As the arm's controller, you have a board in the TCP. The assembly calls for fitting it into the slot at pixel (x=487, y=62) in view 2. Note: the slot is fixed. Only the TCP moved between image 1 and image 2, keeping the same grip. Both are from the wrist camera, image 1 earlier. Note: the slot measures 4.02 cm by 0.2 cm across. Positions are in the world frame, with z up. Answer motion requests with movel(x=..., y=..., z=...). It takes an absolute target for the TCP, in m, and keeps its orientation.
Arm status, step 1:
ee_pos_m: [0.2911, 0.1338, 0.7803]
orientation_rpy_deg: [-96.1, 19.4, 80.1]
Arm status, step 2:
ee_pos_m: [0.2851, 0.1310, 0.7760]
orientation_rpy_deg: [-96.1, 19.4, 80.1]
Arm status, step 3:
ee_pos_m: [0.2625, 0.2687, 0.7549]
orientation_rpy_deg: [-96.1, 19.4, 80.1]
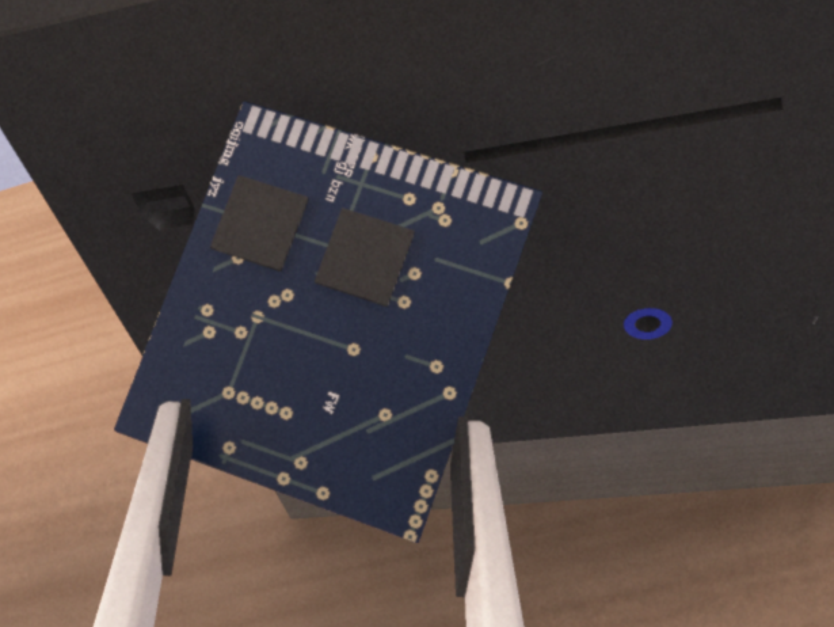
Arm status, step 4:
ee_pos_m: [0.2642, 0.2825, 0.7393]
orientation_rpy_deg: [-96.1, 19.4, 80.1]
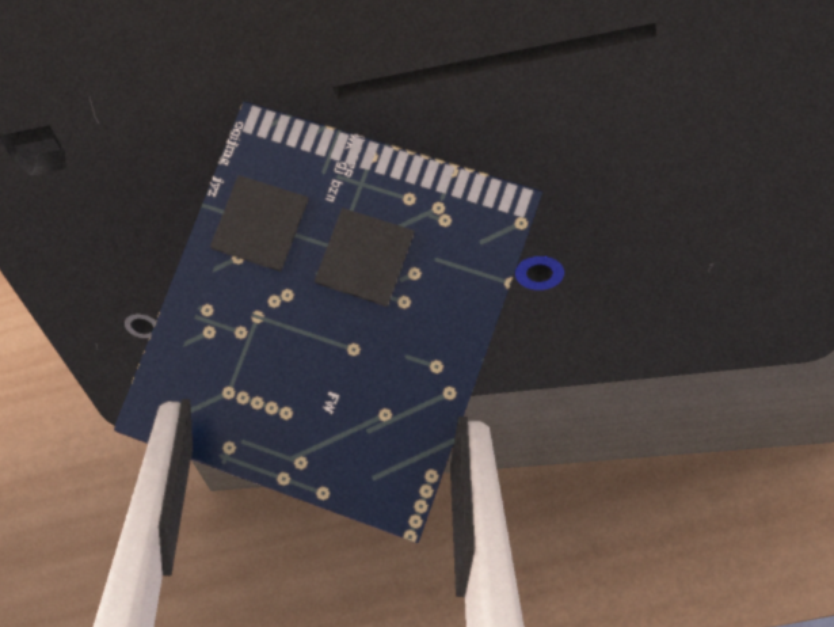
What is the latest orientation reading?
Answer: [-96.1, 19.4, 80.1]
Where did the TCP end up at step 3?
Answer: [0.2625, 0.2687, 0.7549]
